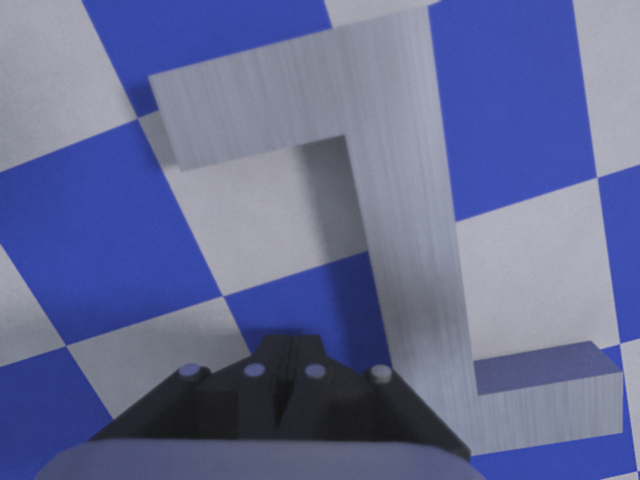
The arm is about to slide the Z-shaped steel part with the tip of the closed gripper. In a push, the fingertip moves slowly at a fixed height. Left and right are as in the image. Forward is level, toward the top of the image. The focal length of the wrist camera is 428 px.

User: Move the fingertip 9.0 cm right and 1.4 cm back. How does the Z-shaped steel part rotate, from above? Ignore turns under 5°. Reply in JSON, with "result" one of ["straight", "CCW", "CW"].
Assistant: {"result": "CCW"}
